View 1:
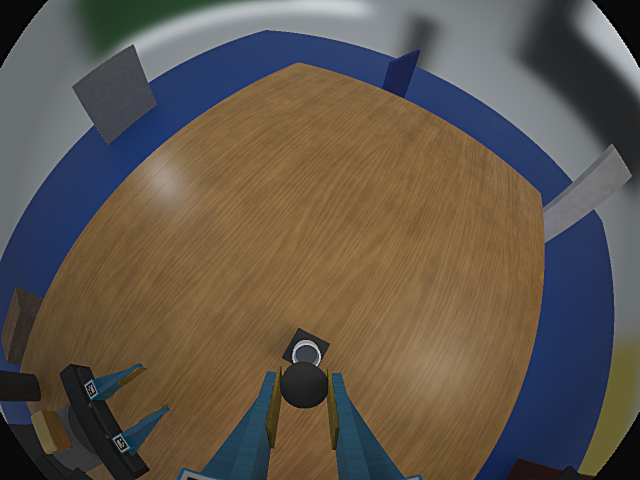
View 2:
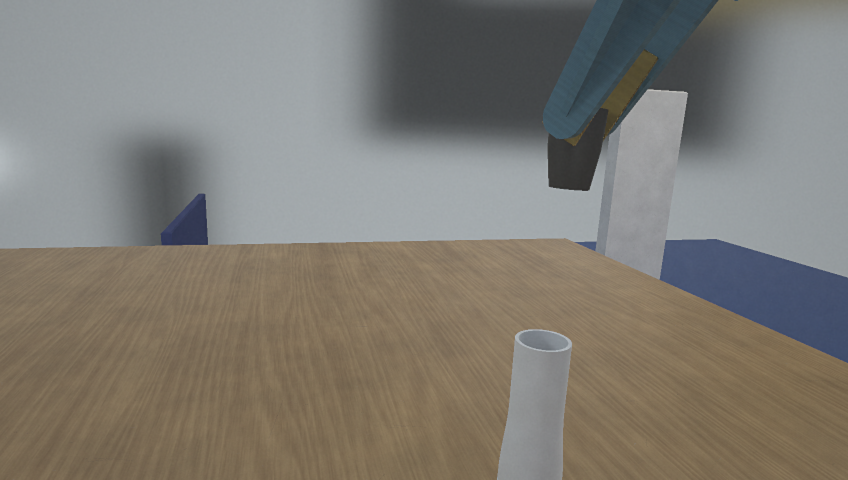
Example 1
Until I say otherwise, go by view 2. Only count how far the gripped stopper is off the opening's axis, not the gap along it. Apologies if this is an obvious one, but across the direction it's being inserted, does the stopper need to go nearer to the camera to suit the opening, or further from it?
further

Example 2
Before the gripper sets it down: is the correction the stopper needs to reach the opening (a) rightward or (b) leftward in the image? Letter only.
b

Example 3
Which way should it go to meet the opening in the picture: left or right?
Left

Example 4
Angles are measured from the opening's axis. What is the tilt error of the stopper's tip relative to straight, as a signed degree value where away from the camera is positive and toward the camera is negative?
-2°

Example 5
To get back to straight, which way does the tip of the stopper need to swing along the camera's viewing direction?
Away from the camera
